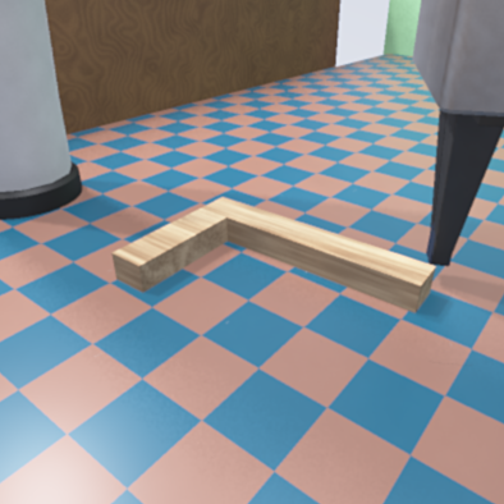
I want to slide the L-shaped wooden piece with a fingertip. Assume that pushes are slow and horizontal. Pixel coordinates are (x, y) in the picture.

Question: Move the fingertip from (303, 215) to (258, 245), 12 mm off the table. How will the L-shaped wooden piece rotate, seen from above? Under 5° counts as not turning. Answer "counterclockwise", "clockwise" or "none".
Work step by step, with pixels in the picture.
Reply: In the picture, it goes mostly left.
The center of mass is at (263, 246).
The push's line passes through the center of mass.
Pushing left, through the center of mass, slides it with almost no turn.
Answer: none
